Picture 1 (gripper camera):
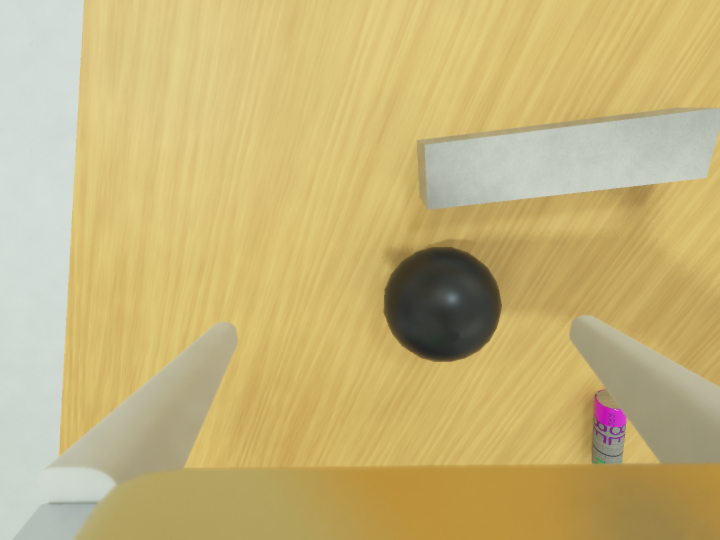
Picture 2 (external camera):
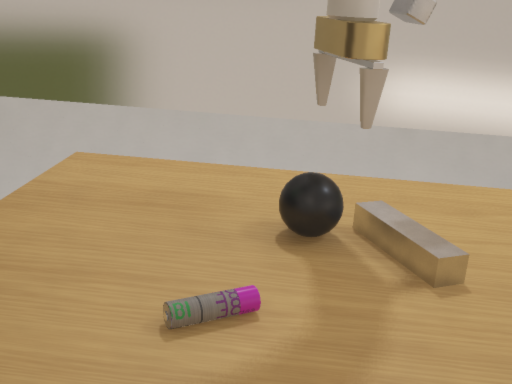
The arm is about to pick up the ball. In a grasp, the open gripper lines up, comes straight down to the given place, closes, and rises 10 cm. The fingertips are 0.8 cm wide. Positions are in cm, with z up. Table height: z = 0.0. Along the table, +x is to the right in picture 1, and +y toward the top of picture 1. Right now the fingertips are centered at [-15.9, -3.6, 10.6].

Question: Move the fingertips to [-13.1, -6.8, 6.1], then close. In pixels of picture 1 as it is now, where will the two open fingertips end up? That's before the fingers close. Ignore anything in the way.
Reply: [343, 336] and [563, 332]

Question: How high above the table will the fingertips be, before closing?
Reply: 6.1 cm

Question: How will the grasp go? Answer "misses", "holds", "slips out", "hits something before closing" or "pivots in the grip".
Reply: misses

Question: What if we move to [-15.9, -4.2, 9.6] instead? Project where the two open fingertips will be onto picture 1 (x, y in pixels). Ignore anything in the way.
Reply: [249, 332] and [549, 327]

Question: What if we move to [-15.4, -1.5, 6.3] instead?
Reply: [281, 222] and [537, 216]

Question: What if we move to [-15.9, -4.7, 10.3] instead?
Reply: [245, 356] and [556, 351]

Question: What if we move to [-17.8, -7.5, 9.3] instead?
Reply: [213, 401] and [475, 397]
